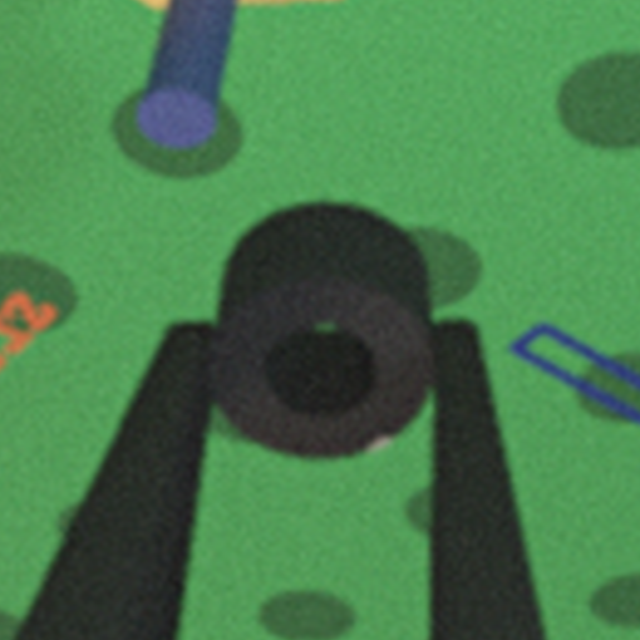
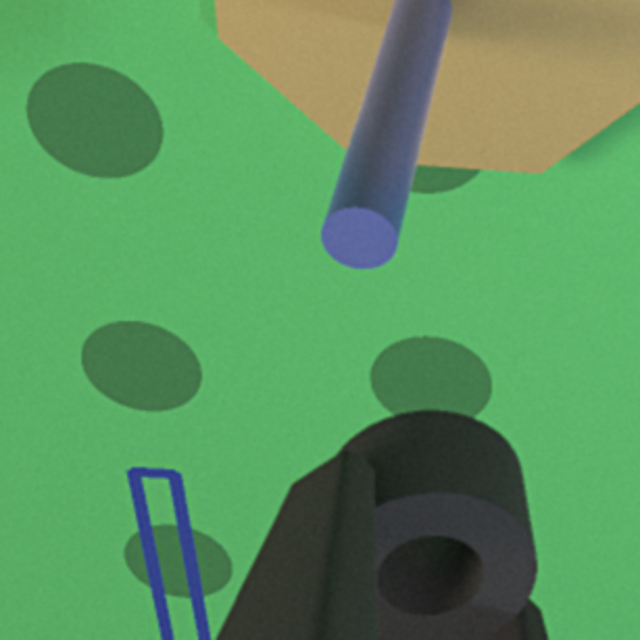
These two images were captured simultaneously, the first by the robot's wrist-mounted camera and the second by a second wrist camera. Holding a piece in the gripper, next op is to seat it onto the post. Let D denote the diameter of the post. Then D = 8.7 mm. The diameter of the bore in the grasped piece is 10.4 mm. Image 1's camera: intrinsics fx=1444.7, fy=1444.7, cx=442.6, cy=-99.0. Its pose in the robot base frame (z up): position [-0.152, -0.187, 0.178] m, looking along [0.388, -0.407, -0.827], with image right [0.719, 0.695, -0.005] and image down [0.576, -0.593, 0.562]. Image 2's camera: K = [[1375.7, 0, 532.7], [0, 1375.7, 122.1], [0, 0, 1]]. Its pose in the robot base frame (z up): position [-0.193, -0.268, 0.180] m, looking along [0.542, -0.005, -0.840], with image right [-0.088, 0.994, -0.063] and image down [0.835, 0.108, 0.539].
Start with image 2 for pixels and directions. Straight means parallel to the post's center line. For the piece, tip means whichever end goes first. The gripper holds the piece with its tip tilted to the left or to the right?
The tip is tilted to the left.
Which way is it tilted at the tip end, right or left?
left
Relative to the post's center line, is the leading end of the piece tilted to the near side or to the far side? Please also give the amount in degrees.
7.6° to the far side
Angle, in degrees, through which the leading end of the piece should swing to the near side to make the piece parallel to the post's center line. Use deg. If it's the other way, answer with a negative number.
7.6
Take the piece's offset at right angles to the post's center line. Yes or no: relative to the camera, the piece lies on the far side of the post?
Yes
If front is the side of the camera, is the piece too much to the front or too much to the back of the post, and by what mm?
Too much to the back, 13.2 mm.
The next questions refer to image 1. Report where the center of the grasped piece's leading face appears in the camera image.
[326, 287]
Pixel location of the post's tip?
[176, 119]
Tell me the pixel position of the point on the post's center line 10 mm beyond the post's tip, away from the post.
[161, 184]
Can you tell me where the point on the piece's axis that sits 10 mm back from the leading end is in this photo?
[322, 354]
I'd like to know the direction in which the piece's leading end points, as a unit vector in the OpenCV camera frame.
[-0.04, -0.38, 0.92]
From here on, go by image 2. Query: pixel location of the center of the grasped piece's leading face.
[424, 487]
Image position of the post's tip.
[359, 239]
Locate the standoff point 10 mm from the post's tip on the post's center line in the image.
[343, 296]
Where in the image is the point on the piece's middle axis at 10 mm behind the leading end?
[429, 557]
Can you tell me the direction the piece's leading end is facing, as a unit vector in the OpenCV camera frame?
[-0.12, -0.45, 0.88]
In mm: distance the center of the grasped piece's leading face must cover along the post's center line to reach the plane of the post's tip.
21.6 mm
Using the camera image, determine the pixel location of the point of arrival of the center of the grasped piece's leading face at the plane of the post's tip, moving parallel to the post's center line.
[447, 347]
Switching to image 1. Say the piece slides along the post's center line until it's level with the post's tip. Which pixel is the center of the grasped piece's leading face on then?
[340, 136]
